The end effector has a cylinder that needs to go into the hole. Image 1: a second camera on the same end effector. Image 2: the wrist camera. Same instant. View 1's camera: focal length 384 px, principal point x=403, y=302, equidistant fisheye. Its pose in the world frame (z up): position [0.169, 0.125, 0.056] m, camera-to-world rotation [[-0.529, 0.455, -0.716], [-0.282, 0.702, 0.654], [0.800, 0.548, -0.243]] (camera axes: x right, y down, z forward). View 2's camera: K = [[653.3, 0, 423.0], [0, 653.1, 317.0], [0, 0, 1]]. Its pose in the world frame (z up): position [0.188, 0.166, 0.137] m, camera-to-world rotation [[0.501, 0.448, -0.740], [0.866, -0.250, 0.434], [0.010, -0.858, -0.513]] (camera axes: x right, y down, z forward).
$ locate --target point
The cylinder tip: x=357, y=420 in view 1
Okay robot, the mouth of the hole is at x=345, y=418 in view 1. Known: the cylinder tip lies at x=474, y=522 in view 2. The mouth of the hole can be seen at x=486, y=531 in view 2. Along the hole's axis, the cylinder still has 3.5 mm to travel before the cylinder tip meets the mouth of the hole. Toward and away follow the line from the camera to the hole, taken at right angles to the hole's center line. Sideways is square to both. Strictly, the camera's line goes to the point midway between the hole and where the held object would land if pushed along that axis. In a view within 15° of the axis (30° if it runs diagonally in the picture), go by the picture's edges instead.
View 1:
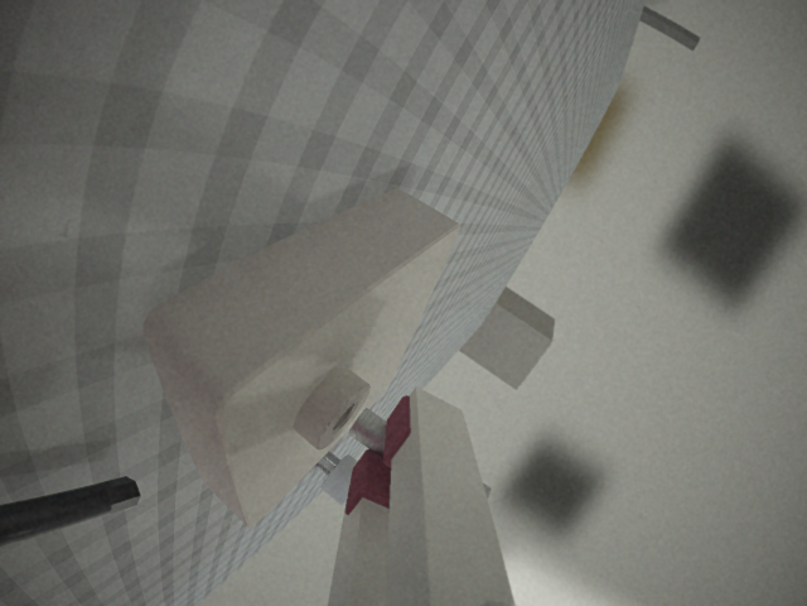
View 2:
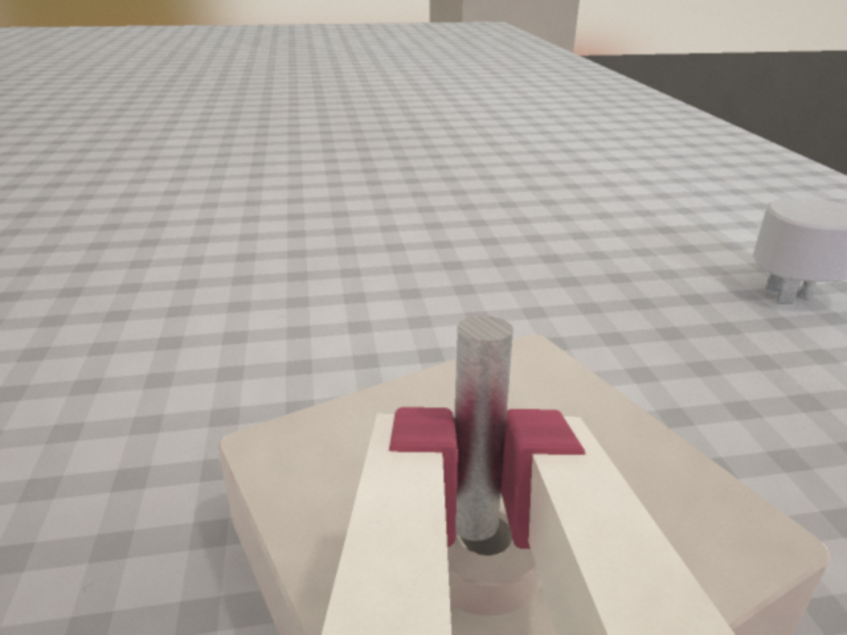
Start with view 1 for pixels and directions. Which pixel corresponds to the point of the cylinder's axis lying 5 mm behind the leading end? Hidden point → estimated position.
x=372, y=431
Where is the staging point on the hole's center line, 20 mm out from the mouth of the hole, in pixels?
x=401, y=461
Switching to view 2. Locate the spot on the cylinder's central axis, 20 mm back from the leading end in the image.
x=479, y=436
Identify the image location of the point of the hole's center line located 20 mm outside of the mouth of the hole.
x=492, y=454
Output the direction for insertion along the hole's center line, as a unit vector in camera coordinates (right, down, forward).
[-0.01, 0.86, 0.51]
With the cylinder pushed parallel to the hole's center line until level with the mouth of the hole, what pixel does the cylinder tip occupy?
x=473, y=535
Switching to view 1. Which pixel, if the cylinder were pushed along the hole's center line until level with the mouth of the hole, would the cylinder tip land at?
x=347, y=413
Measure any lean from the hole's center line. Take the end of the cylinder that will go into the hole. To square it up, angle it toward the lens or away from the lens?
Away from the lens
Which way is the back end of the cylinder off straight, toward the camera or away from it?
Away from the camera, by 4.6°.
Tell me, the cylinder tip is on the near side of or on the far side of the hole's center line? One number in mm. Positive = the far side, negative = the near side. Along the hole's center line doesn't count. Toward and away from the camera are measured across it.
-2.3
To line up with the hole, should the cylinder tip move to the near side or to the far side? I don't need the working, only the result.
far side
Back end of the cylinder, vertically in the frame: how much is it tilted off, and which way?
2.9°, up
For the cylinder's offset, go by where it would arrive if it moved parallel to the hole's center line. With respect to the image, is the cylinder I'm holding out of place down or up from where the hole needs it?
up
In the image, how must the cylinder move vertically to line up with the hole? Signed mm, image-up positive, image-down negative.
-1.6 mm
